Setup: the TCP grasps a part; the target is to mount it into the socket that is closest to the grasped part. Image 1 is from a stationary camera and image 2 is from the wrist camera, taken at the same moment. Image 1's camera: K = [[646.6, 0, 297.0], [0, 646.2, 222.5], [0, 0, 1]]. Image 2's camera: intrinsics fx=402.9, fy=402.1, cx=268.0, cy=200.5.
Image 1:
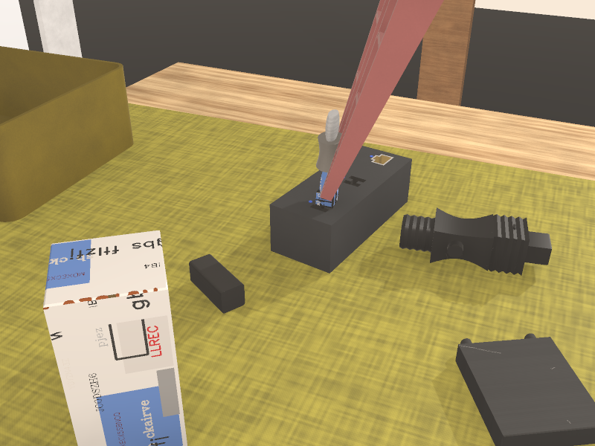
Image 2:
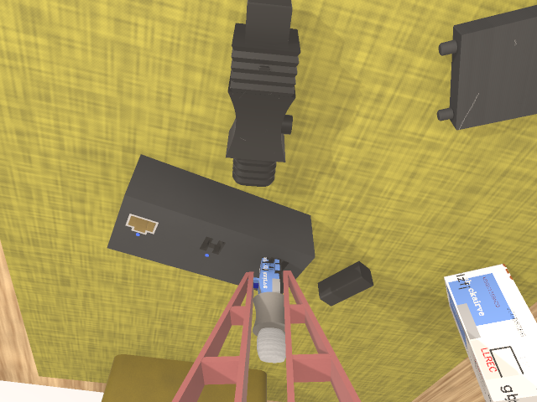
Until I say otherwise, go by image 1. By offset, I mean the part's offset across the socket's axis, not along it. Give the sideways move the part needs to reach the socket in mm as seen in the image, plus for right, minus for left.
-2 mm
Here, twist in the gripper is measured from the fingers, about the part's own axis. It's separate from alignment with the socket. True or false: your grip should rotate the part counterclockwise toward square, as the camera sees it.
True
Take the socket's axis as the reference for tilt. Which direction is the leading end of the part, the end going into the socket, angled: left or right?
left
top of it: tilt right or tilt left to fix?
left
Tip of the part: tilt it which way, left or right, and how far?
2° to the right
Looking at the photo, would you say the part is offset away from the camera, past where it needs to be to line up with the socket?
Yes
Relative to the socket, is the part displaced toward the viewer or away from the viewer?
Away from the viewer
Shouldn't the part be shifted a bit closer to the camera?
Yes
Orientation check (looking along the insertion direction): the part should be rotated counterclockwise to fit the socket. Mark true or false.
False
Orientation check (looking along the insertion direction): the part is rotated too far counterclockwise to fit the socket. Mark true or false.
True
